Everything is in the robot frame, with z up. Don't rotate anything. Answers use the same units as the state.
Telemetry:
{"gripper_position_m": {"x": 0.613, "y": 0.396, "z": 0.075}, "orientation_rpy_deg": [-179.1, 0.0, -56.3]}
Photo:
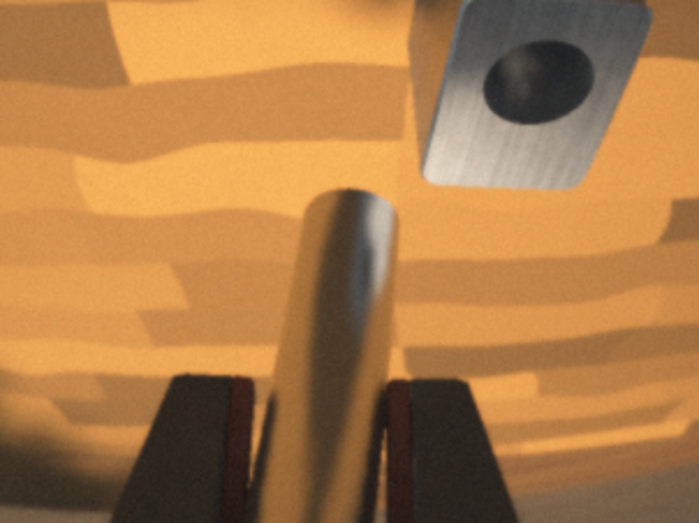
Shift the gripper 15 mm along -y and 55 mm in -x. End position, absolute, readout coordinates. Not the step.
{"x": 0.558, "y": 0.381, "z": 0.075}

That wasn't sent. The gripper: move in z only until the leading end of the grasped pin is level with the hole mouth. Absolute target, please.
{"x": 0.613, "y": 0.396, "z": 0.070}
